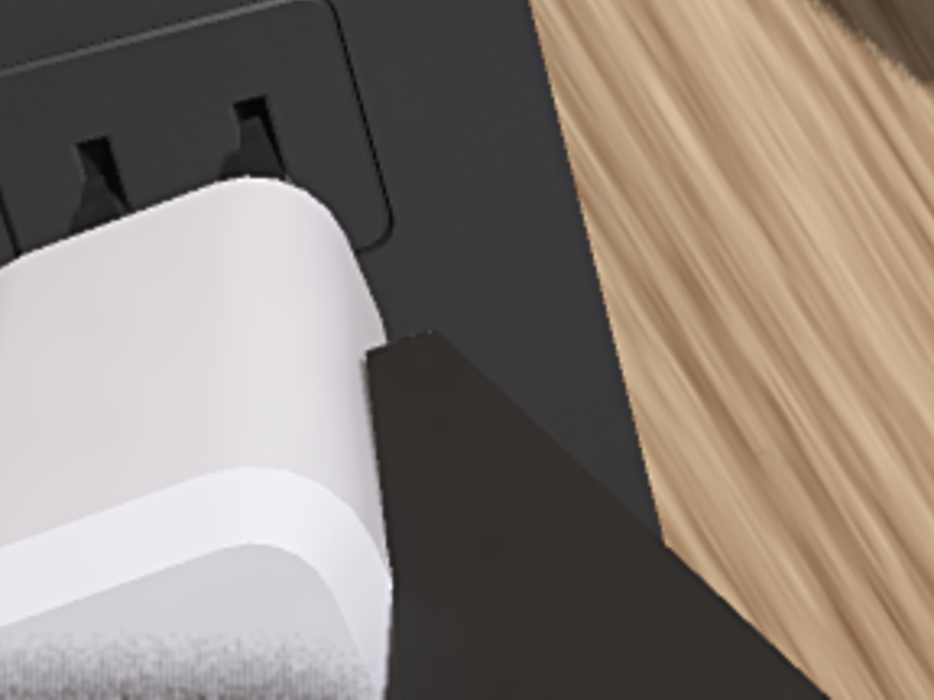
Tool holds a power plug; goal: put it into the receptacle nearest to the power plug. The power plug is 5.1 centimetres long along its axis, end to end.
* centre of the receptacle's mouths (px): [182, 163]
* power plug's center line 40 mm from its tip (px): [162, 560]
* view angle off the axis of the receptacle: 34°
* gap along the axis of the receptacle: 5.5 mm
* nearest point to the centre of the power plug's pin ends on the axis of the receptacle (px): [184, 206]
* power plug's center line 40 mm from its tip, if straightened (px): [215, 621]
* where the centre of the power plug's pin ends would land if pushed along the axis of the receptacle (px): [184, 140]
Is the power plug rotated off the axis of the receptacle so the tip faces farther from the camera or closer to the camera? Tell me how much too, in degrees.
farther, 6°
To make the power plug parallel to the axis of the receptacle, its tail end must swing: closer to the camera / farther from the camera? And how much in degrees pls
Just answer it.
farther, 6°
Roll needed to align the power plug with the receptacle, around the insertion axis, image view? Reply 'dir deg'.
cw 8
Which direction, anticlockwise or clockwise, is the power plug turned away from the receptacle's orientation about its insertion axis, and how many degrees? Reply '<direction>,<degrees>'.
anticlockwise,8
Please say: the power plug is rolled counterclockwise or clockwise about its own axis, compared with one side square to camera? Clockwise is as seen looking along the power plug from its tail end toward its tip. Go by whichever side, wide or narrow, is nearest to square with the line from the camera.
counterclockwise
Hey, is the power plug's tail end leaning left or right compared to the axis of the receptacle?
left
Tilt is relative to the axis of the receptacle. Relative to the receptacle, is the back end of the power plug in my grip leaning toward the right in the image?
No
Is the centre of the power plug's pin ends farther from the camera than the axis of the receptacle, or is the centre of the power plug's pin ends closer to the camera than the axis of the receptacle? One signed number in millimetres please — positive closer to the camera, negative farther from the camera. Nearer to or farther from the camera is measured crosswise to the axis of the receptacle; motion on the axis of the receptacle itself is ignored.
2.0
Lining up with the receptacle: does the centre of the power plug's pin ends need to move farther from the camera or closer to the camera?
farther
